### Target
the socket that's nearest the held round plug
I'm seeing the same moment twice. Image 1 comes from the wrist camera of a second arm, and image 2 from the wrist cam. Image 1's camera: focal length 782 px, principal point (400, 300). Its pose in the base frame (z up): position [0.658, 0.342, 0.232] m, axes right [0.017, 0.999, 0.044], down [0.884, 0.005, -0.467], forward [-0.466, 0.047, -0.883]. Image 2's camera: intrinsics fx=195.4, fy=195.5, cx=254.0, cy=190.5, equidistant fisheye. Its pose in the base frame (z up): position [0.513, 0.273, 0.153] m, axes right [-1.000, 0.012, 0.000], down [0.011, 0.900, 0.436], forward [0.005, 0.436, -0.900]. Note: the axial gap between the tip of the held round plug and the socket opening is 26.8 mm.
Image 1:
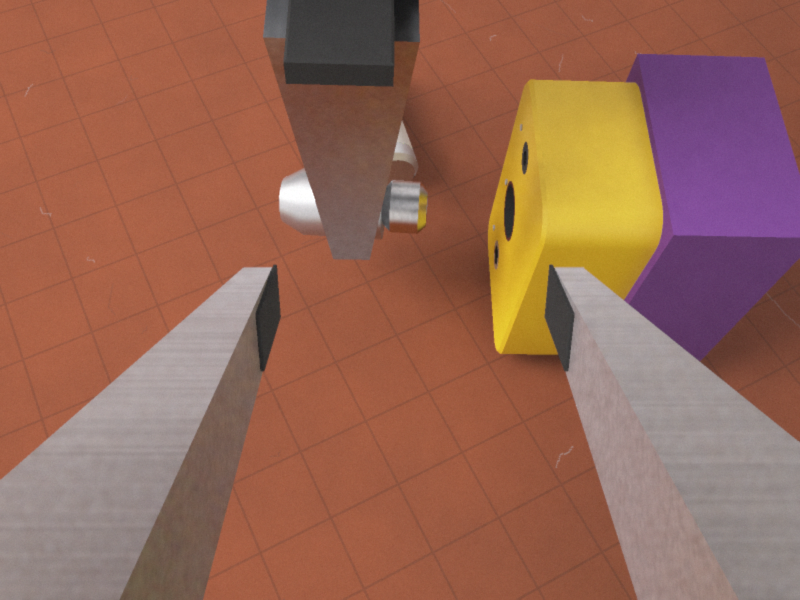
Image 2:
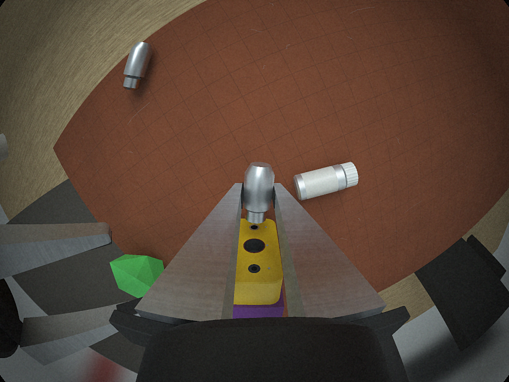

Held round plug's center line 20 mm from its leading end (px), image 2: (257, 198)
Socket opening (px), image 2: (254, 245)
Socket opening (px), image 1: (509, 211)
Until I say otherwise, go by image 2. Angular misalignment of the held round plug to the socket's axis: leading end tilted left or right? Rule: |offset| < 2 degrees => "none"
Left
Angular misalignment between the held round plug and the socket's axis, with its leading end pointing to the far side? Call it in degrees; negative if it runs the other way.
-3
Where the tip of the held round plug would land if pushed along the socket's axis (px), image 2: (255, 245)
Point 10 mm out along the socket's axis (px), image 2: (254, 236)
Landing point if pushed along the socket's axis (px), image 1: (508, 210)
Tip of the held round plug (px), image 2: (255, 220)
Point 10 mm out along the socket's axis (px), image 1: (478, 210)
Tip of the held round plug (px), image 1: (426, 208)
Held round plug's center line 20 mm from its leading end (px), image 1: (365, 204)
